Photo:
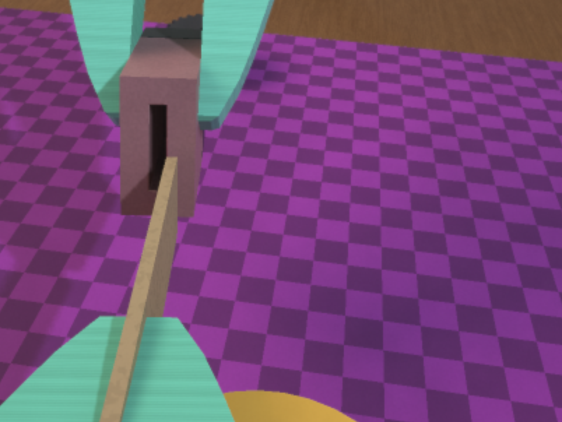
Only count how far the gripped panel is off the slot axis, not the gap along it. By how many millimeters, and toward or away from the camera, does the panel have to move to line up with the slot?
9.9 mm toward the camera.
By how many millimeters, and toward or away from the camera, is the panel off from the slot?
9.9 mm away from the camera.
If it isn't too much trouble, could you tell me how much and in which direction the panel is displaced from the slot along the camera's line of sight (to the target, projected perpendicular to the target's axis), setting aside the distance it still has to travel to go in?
9.9 mm away from the camera
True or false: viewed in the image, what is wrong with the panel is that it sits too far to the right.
True
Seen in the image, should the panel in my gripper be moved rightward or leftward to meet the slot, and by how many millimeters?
Leftward, 5.9 mm
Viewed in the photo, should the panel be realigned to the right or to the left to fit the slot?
Left
